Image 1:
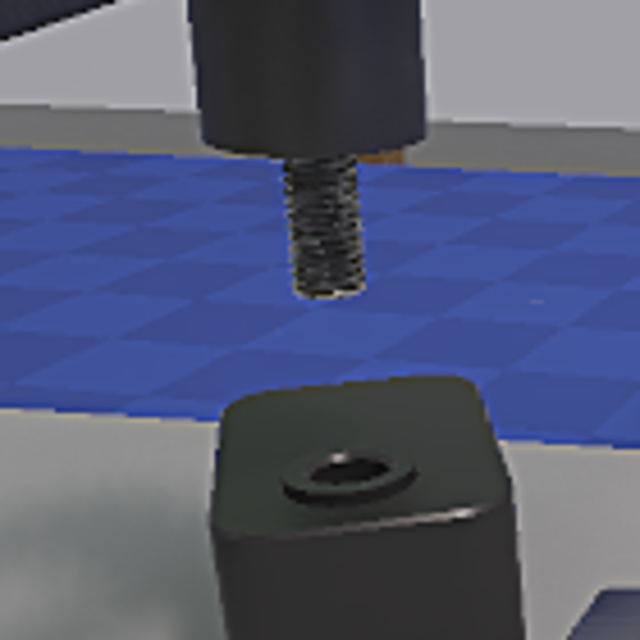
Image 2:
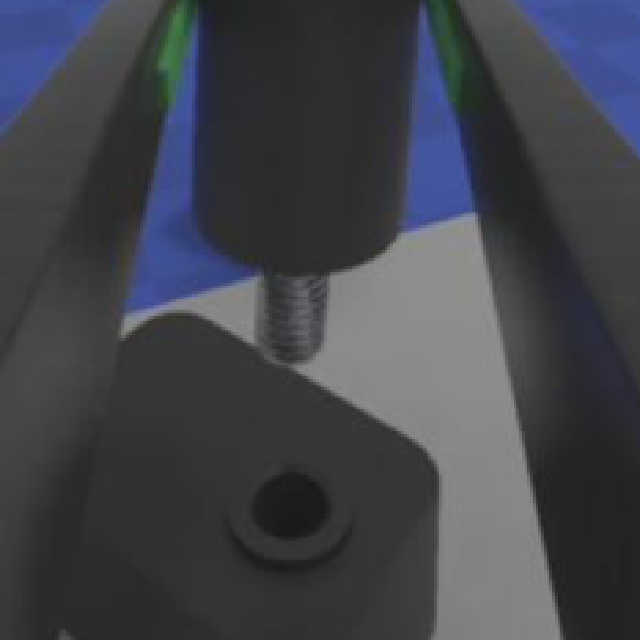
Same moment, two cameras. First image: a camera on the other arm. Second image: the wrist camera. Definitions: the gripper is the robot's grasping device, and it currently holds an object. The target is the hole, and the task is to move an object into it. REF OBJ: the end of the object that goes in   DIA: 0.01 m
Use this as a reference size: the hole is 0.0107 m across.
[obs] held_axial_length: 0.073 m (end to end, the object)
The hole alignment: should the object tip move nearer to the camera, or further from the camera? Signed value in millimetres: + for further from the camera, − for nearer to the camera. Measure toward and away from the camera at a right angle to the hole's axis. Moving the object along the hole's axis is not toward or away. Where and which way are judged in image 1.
-0.2
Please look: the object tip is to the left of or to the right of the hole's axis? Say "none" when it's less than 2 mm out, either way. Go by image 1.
none
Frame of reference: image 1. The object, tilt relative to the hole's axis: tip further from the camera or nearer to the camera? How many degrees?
further, 2 deg
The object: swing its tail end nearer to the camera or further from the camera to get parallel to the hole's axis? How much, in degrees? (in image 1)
further, 2 deg
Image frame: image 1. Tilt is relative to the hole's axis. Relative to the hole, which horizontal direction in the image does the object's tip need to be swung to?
Right
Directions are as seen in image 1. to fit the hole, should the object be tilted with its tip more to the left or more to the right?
right
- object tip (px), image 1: (329, 289)
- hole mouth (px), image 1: (349, 467)
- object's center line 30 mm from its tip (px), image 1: (311, 69)
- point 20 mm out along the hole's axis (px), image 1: (333, 334)
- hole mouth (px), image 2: (290, 499)
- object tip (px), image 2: (289, 342)
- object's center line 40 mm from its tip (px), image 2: (304, 77)
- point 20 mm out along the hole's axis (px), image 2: (290, 382)
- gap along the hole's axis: 26.3 mm
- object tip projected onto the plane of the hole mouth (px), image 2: (290, 497)
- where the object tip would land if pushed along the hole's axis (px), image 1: (350, 466)
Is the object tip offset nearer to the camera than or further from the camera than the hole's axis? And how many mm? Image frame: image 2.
further, 0.3 mm
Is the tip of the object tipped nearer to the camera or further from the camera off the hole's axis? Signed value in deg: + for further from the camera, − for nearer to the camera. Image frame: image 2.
0
